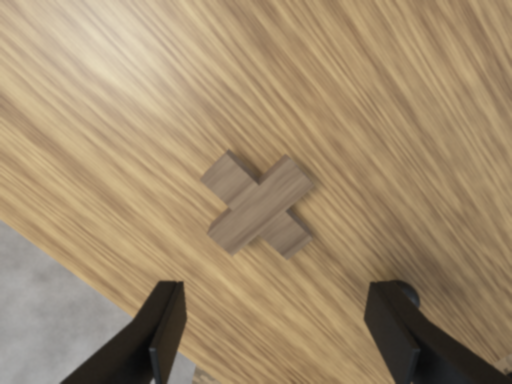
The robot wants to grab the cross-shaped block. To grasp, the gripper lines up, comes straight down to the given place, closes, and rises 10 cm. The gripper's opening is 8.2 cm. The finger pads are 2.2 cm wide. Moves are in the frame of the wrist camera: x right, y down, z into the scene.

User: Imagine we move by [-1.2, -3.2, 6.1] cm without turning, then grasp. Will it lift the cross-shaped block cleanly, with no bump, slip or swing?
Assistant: No
